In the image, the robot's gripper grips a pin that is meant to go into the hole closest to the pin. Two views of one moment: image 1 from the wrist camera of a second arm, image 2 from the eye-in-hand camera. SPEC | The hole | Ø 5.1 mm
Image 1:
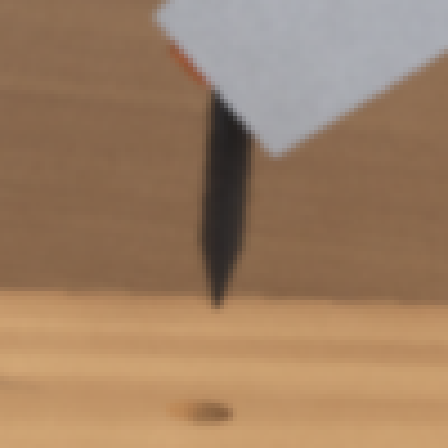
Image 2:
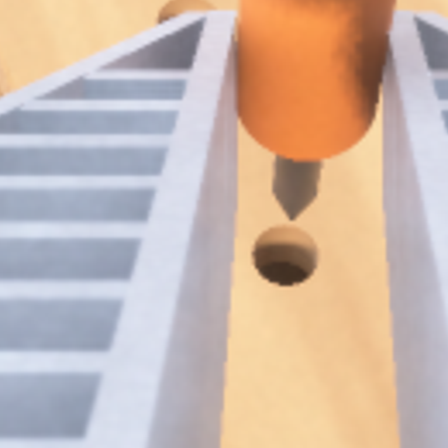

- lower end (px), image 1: (216, 307)
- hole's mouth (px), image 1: (199, 411)
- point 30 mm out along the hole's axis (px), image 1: (231, 10)
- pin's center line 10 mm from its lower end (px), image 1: (227, 174)
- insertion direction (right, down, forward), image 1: [-0.08, 0.96, 0.26]
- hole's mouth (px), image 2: (285, 255)
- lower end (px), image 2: (291, 217)
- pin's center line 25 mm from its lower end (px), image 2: (311, 50)
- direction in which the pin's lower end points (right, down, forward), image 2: [-0.06, 0.49, 0.87]
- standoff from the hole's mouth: 8.1 mm
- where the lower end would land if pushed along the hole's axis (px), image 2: (286, 263)
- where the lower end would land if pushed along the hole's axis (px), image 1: (208, 412)
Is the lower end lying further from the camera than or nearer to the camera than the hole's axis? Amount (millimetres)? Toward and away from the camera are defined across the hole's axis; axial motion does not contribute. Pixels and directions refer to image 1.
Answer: nearer, 0.1 mm
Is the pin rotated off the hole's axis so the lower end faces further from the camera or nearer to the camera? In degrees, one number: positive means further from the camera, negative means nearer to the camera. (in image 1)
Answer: 0
